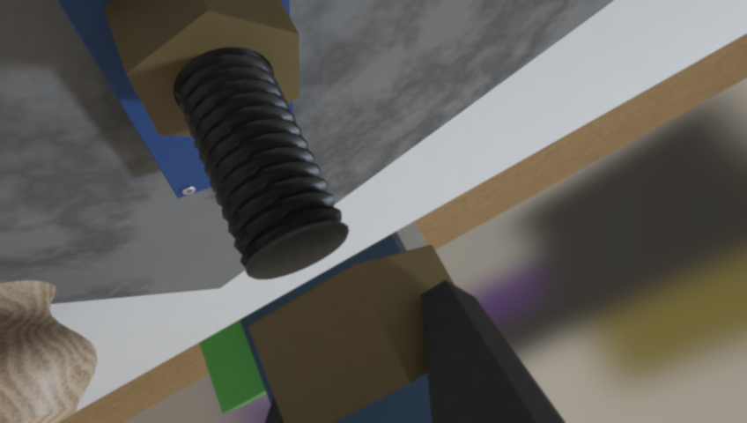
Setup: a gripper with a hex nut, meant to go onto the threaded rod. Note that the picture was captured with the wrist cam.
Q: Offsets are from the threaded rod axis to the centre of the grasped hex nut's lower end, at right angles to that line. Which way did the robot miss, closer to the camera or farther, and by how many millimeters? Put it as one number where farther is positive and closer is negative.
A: +4.0 mm
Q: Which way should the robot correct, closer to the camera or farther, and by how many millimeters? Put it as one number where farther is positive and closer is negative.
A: -4.0 mm
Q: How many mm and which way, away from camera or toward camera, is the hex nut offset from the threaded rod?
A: 4.0 mm away from the camera.
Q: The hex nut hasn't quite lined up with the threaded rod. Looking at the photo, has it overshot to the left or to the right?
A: It has overshot to the right.
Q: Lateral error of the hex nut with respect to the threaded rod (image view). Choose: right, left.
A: Right
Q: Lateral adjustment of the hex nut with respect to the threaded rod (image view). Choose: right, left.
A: Left
